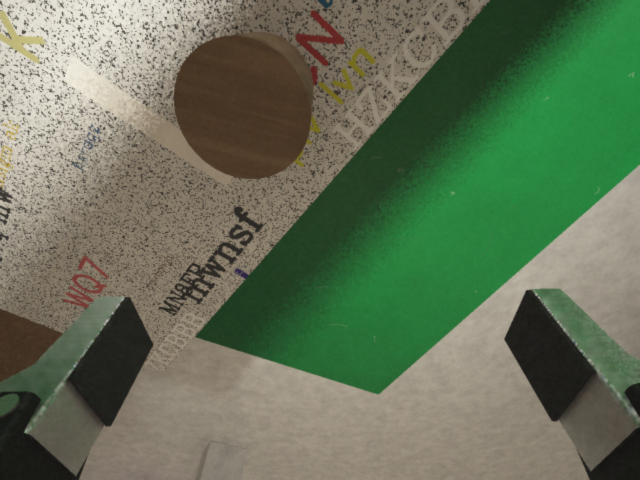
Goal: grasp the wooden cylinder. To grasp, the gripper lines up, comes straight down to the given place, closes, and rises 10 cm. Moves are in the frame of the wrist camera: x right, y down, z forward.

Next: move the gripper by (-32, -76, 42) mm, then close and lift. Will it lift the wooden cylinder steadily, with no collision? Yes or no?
Yes
